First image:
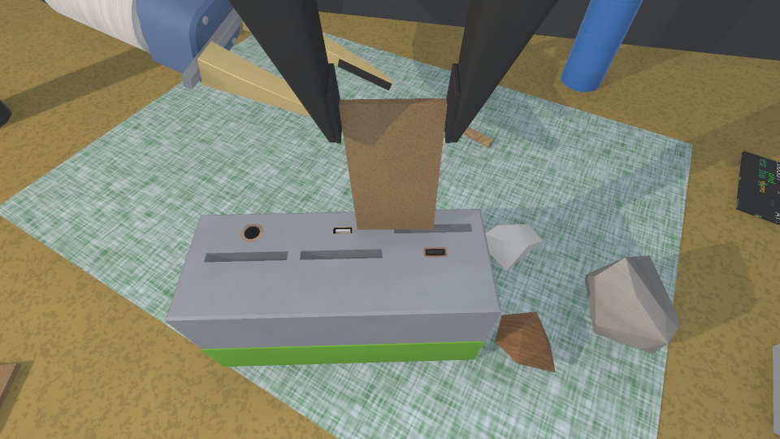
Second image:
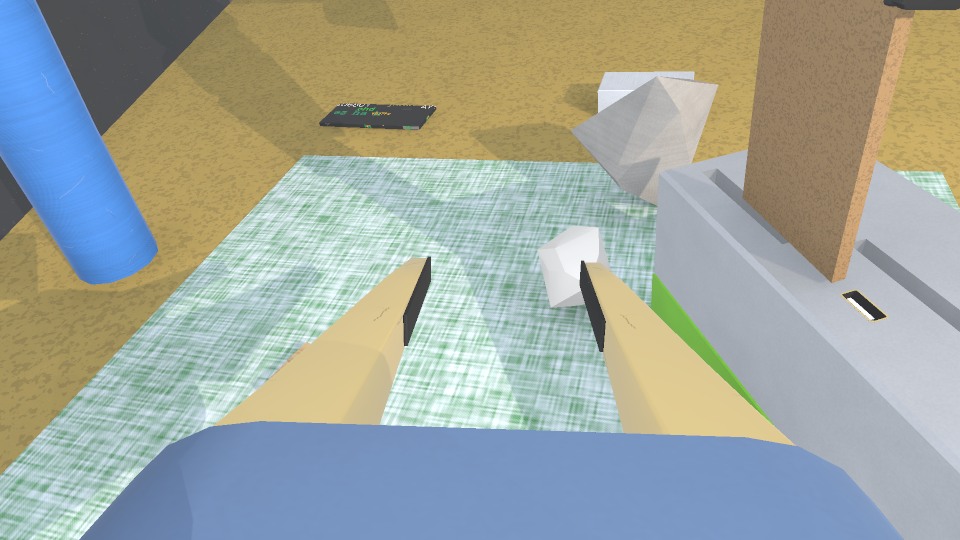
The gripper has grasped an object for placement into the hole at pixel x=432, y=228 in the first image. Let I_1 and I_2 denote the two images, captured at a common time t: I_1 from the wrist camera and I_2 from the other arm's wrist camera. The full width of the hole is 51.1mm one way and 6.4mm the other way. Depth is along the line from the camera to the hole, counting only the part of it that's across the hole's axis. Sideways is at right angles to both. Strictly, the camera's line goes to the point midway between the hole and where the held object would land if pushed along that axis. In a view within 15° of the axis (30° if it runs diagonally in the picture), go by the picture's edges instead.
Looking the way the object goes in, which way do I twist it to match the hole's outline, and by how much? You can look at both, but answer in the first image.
Counterclockwise, 2°

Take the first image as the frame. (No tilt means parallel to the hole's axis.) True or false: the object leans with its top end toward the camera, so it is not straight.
False

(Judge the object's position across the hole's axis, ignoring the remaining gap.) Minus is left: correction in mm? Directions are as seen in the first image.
25 mm

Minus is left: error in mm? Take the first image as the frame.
-25 mm

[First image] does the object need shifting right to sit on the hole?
yes

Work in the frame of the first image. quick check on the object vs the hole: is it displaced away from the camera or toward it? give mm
toward the camera, 3 mm

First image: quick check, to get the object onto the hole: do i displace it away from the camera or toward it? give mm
away from the camera, 3 mm
